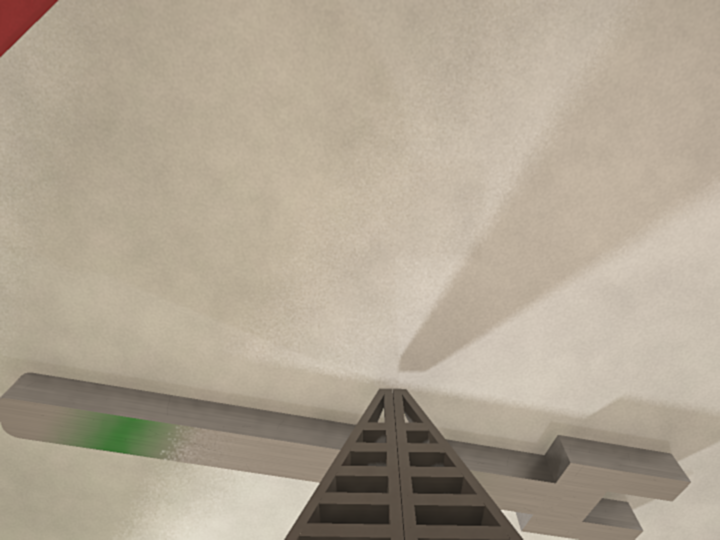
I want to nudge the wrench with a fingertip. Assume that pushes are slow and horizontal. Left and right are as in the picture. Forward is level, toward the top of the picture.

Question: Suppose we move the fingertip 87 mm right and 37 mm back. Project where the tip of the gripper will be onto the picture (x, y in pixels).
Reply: (637, 475)

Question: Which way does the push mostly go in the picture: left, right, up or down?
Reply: right

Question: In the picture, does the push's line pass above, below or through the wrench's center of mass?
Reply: Above it

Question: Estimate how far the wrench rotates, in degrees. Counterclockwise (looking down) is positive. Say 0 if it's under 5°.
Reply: -7
